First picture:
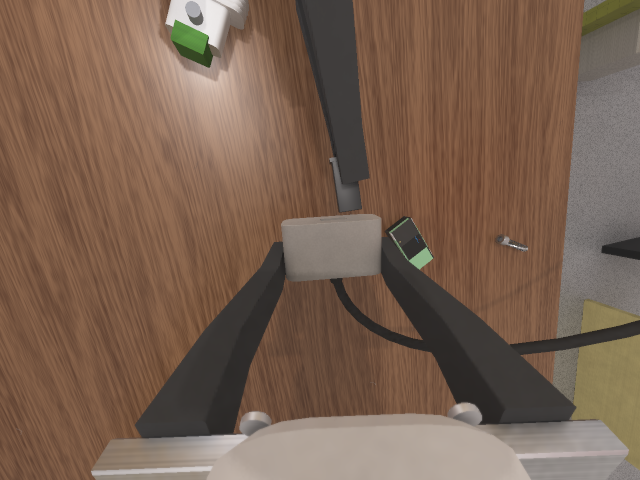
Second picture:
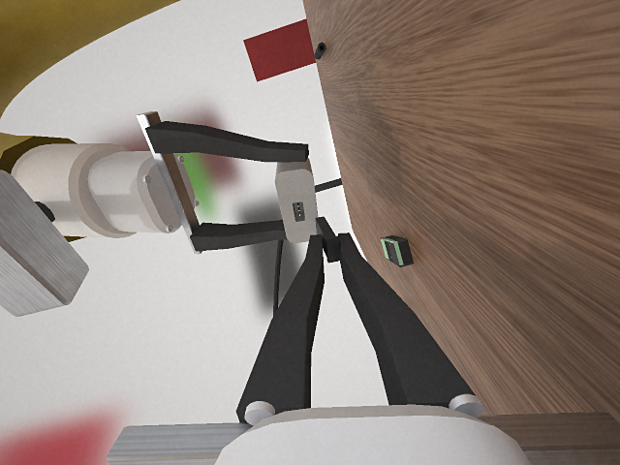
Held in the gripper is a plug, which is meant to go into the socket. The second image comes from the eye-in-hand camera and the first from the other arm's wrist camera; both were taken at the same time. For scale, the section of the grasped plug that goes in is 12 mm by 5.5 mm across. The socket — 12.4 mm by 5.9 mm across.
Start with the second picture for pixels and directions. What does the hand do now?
Swing the plug's back end 8° to the left and 5° away from the viewer, pivoting on its leading end. Turn it 2° anticlockwise, as seen from its back end. Move the plug 11.1 mm to the left and 10.1 mm toward the viewer. Then slide it straight in.

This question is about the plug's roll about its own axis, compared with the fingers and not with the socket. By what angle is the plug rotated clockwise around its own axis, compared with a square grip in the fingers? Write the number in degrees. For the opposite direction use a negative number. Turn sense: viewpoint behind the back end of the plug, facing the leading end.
-1
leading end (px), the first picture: (350, 211)
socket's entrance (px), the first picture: (333, 219)
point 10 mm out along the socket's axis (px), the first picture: (332, 197)
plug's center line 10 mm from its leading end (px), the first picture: (347, 191)
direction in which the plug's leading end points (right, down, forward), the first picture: [0.16, 0.98, 0.10]
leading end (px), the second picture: (320, 226)
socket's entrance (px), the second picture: (299, 212)
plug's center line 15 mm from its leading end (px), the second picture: (326, 238)
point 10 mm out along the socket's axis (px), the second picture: (299, 221)
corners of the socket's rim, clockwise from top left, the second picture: (292, 203), (302, 201), (305, 220), (295, 221)
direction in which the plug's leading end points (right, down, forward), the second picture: [-0.19, -0.46, 0.87]
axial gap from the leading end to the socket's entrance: 1.8 mm
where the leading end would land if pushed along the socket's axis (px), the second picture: (320, 224)
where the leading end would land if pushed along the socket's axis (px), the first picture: (350, 214)
